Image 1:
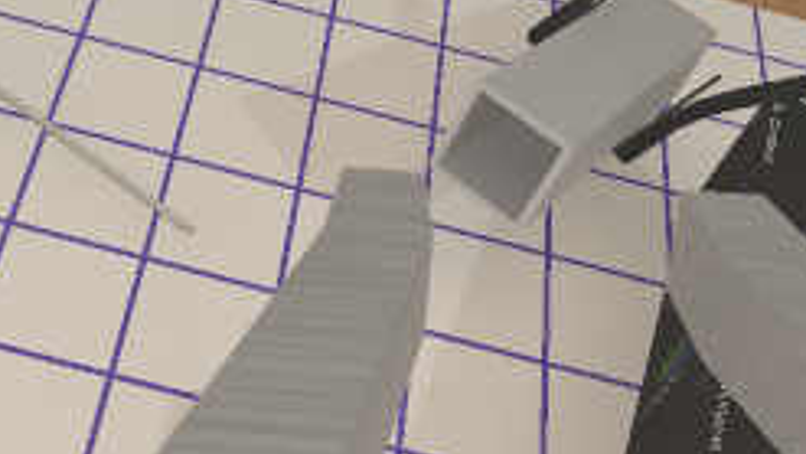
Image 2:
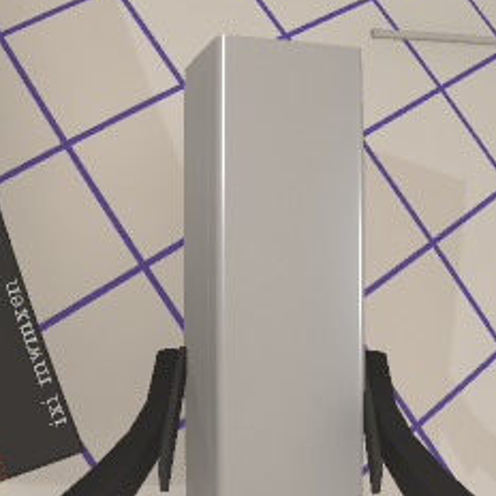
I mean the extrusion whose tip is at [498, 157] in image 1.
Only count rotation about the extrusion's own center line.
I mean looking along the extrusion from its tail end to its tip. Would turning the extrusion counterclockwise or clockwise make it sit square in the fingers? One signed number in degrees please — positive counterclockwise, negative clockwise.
19
